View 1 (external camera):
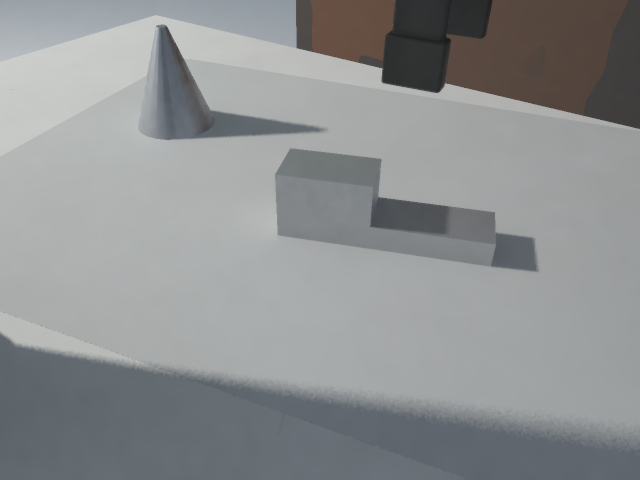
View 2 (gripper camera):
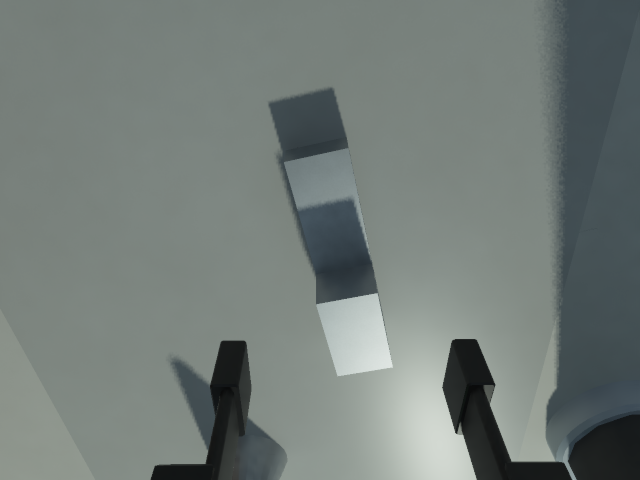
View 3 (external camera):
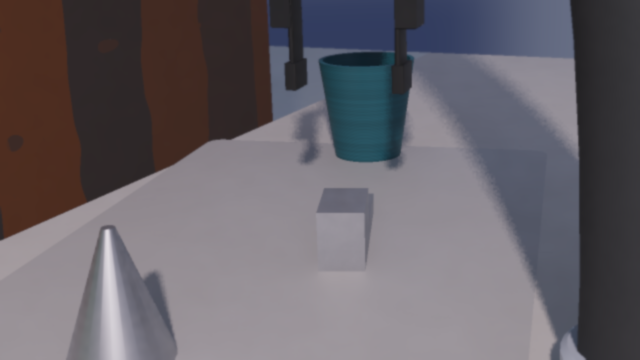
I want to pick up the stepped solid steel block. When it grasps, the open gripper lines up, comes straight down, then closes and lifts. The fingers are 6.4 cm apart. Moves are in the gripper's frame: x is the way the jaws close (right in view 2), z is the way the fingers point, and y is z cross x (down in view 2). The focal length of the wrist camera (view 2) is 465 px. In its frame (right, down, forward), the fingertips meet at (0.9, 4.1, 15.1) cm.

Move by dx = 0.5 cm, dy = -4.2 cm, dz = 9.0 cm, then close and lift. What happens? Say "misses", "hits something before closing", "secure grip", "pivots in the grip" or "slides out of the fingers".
pivots in the grip

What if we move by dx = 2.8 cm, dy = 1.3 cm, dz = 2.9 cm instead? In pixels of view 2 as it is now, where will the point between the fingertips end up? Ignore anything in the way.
(412, 332)

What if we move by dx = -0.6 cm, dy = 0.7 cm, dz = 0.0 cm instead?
(330, 380)

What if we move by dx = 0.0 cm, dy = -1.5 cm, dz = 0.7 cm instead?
(346, 314)

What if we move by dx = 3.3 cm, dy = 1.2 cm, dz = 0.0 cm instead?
(443, 388)
